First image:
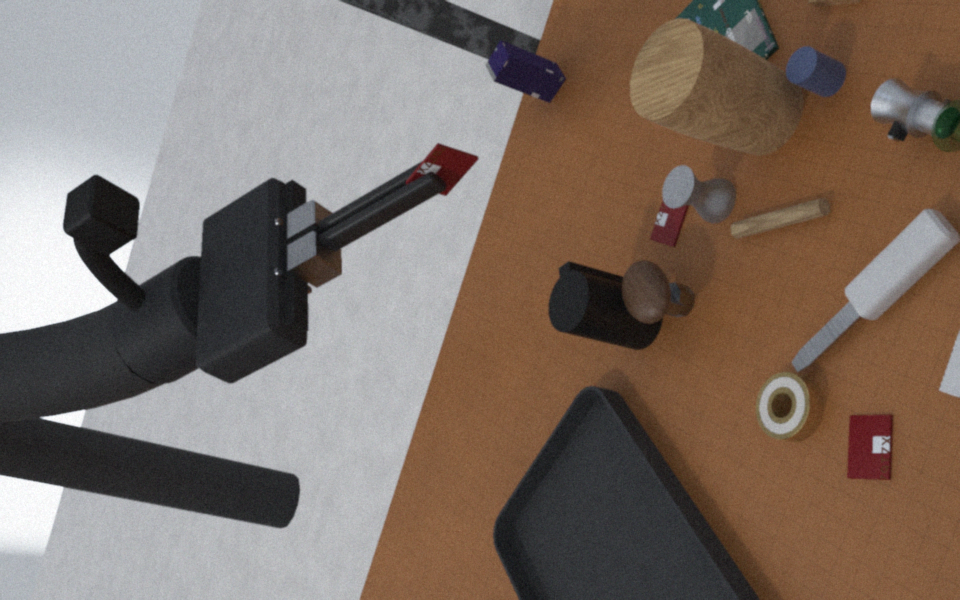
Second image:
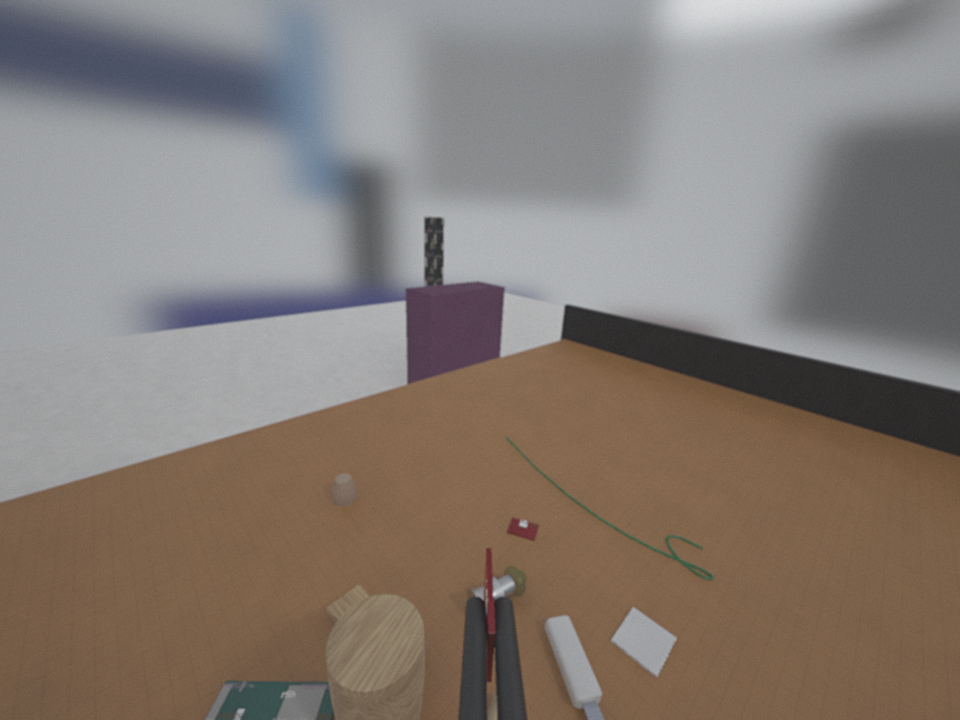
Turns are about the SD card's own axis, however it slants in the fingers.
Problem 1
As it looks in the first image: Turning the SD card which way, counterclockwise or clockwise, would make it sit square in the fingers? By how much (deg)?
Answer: clockwise, 2°
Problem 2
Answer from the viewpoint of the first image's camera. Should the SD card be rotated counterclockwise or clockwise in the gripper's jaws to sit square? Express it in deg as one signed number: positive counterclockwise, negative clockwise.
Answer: -2
